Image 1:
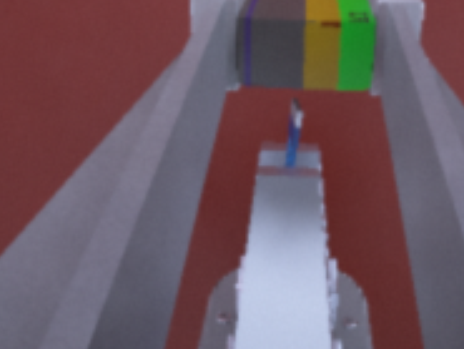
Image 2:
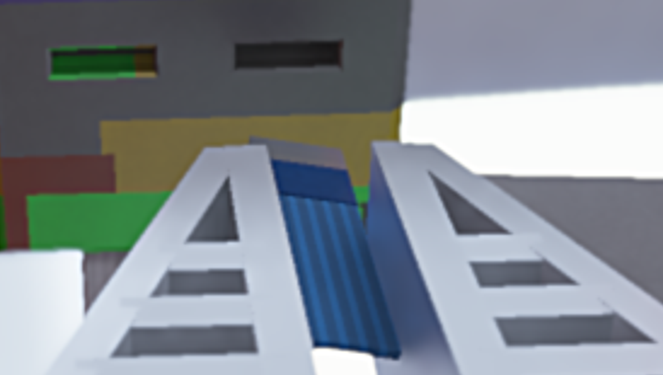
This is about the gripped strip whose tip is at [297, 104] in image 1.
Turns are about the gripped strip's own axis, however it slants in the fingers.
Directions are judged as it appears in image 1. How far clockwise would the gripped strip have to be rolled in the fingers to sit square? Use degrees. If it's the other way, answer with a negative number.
11
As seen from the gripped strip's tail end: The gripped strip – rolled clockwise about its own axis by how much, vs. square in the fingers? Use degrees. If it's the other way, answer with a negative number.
11
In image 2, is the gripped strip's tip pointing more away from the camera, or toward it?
away
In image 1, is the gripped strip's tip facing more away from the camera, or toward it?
toward
